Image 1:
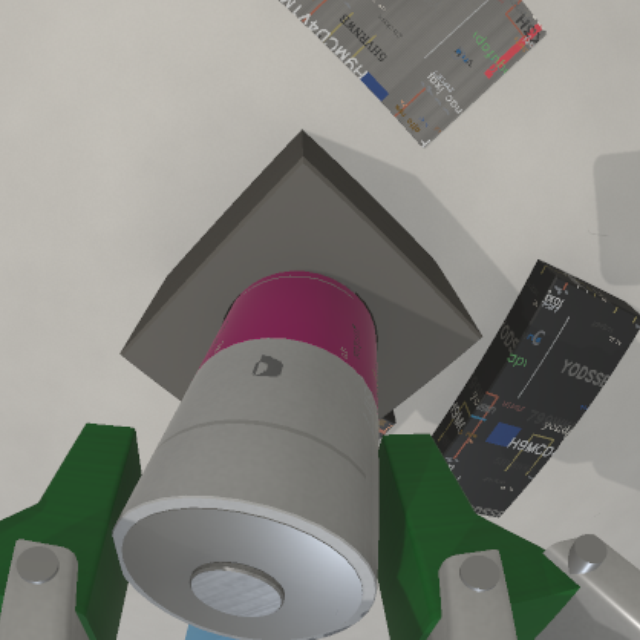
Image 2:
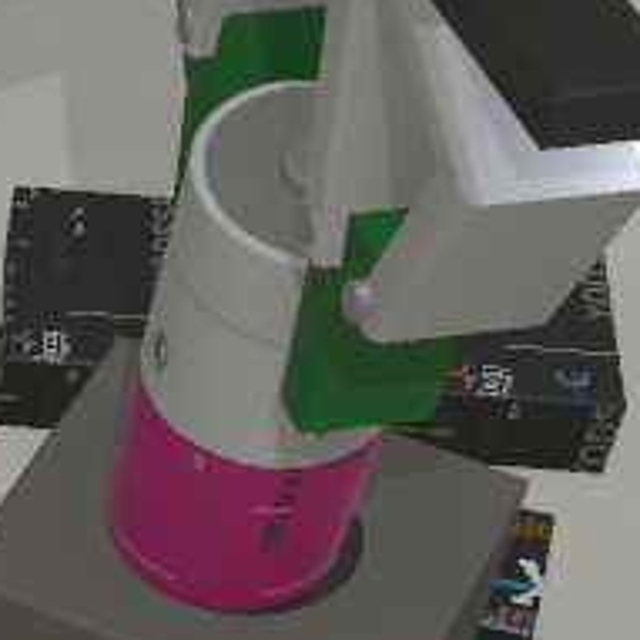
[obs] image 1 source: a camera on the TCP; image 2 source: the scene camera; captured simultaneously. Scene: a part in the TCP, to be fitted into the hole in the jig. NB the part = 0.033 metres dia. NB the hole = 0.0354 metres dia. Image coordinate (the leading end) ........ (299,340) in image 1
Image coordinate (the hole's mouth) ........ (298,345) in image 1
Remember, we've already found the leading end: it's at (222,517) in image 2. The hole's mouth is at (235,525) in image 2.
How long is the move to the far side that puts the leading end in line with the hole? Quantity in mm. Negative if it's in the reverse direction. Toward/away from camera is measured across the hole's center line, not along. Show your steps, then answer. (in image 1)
Image 1: leading end at (299,340), hole at (298,345)
Image 2: leading end at (222,517), hole at (235,525)
Let g be the gap along the axis, d the offset away from image 1's camera, and s the offset to the right in image 1
s ≈ 0.2 mm
In image 1 it looks -0.9 mm out along the axis: 0.52 g + 0.86 d = -0.9
In image 2 it looks 0.7 mm out along the axis: 0.75 g + 0.34 d + 0.57 s = 0.7
Solving: g = 1.7 mm, d = -2.1 mm
Final answer: +2.1
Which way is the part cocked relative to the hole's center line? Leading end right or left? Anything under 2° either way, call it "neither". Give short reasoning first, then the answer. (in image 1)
Leading end at (299,340)
50 mm back along its center line: (255,521)
If it were straight, that would be at (294,527)
The difference has a component of 39.5 px left
At about 7.41 px/mm, that's 39.5 / 7.41 = 5.3 mm
Its rear end leans asin(5.3 / 50) = 6° that way, so its leading end points right
Final answer: right
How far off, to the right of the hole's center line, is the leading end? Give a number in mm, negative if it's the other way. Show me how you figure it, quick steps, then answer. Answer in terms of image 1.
Leading end at (299,340), hole at (298,345)
Gap along the axis ≈ 1.7 mm
Pushed straight in, it lands at (299,336)
Its miss has a component of 0.9 px right
Scale that way ≈ 4.52 px/mm
Offset = 0.9 / 4.52 = 0.2 mm
Final answer: +0.2
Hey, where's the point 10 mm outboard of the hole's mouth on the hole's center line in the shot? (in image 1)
(298,370)
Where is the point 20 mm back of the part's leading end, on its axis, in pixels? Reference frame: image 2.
(253,415)
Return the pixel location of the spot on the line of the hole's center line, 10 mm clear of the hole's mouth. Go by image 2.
(248,470)
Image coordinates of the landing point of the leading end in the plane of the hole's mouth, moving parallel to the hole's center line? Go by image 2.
(220,526)
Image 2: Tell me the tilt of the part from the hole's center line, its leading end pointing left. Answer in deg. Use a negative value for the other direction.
+2
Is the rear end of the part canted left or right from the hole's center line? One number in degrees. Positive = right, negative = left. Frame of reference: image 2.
+2
